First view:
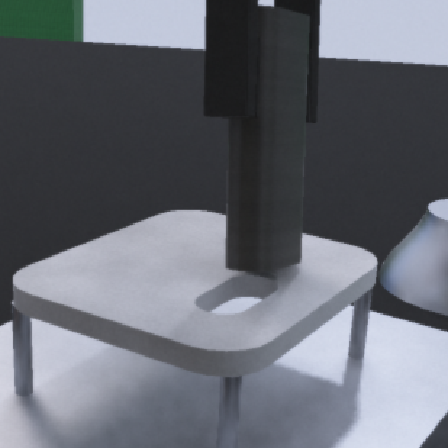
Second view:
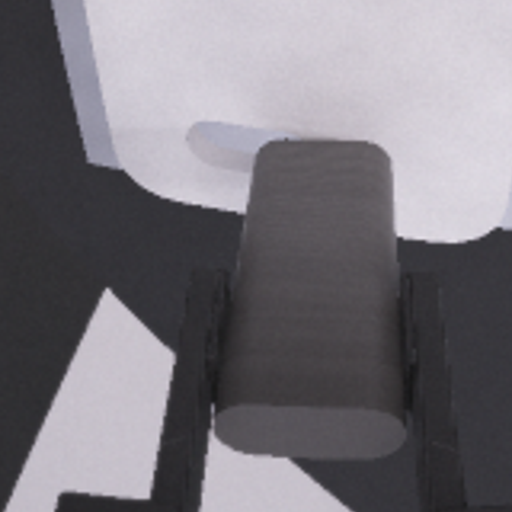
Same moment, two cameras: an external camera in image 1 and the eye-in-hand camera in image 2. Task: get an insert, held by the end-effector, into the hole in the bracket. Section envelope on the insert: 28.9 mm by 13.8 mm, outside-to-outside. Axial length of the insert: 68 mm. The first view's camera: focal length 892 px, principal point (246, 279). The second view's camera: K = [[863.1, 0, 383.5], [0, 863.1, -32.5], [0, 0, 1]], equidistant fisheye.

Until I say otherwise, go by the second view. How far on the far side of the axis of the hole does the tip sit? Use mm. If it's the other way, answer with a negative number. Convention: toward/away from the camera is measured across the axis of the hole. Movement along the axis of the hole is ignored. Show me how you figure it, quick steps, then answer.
The second view: tip at (323, 166), hole at (250, 150)
The first view: tip at (264, 264), hole at (237, 293)
Let g be the gap along the axis, d the offset away from the second view's camera, and s the offset to the right in the second view
s ≈ 15.6 mm
In the second view it looks -2.5 mm out along the axis: 0.73 g + 0.68 d - 0.04 s = -2.5
In the first view it looks 8.5 mm out along the axis: 0.92 g - 0.27 d + 0.27 s = 8.5
Solving: g = 2.9 mm, d = -5.9 mm
Final answer: -5.9
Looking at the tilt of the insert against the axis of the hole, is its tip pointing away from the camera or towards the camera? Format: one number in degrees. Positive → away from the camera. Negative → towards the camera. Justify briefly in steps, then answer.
Tip at (323, 166)
50 mm back along its center line: (313, 348)
If it were straight, that would be at (263, 366)
The difference has a component of 26.8 px towards the camera
At about 3.01 px/mm, that's 26.8 / 3.01 = 8.9 mm
Its back end leans asin(8.9 / 50) = 10° that way, so its tip points away from the camera
Final answer: 10
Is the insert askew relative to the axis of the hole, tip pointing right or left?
left
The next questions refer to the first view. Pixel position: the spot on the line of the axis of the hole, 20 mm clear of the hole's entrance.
(242, 221)
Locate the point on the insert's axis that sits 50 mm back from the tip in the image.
(269, 80)
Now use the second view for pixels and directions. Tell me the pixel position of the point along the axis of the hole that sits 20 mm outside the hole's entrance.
(223, 218)
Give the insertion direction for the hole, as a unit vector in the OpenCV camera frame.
[0.15, -0.52, 0.84]
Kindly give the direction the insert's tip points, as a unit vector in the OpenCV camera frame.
[-0.02, -0.41, 0.91]
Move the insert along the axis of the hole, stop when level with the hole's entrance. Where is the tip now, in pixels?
(326, 156)
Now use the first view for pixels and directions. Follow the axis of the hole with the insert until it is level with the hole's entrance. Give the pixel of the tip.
(263, 274)
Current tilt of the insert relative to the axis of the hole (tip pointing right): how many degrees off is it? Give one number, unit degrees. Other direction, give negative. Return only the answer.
2
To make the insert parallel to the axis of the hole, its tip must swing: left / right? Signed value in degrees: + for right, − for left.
-2
